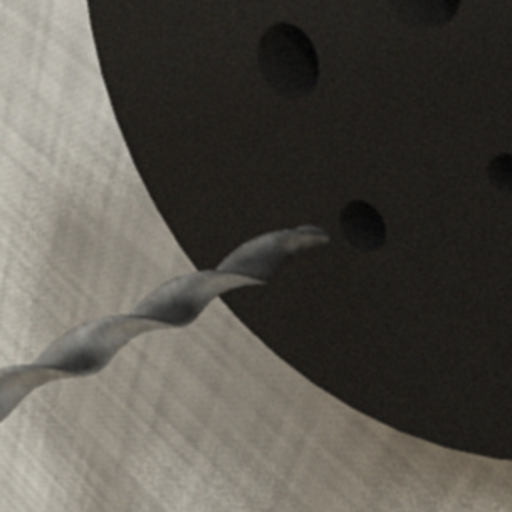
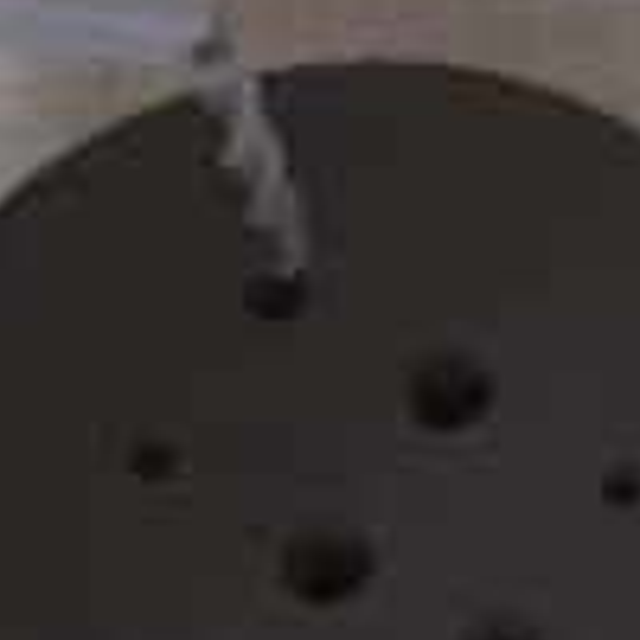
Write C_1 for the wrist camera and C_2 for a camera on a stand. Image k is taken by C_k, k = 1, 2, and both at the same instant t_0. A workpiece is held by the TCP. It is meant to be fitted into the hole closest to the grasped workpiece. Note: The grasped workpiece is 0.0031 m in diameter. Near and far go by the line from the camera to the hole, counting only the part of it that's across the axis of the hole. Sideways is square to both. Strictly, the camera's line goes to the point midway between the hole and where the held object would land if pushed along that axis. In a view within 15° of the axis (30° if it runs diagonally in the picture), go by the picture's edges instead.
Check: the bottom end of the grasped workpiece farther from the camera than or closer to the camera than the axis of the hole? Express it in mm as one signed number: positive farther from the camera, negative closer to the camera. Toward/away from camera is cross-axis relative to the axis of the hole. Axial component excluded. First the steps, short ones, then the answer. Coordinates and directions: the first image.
The first image: leading end at (311, 235), hole at (362, 226)
The second image: leading end at (292, 259), hole at (275, 293)
Let g be the gap along the axis, d the offset away from the first image's camera, and s the offset downward in the first image
s ≈ -1.0 mm
In the first image it looks 3.2 mm out along the axis: 0.7 g + 0.72 d + 0.01 s = 3.2
In the second image it looks 1.6 mm across the axis (right is positive): 0.76 d - 0.65 s = 1.6
Solving: g = 3.3 mm, d = 1.2 mm
Answer: +1.2
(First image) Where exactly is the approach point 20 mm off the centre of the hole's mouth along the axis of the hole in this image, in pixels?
(148, 337)
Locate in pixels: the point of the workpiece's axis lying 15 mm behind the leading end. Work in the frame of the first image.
(150, 317)
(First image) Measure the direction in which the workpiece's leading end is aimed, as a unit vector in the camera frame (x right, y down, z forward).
[0.78, -0.36, 0.51]
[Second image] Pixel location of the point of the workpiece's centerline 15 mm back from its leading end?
(249, 148)
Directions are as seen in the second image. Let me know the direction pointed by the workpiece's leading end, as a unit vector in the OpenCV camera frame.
[-0.04, 0.50, 0.87]
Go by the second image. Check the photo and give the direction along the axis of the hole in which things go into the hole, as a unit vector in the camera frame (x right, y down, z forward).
[-0.04, 0.50, 0.87]
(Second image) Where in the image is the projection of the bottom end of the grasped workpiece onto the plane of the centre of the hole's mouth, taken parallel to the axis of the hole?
(301, 282)
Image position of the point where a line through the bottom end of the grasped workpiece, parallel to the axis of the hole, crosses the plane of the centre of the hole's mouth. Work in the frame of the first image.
(343, 219)
